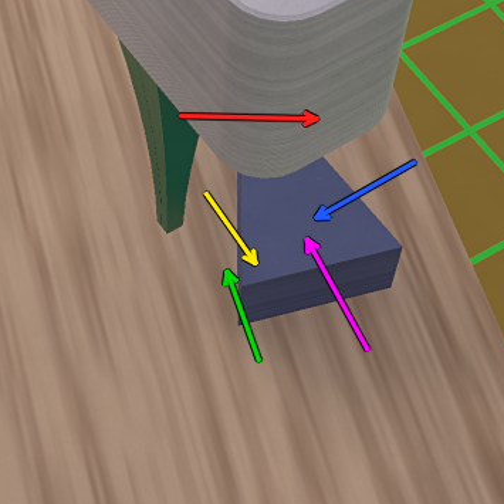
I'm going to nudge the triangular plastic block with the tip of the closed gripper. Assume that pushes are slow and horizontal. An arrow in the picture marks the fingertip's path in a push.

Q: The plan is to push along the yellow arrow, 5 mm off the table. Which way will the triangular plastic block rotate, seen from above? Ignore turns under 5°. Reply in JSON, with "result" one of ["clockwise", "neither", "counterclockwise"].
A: {"result": "counterclockwise"}
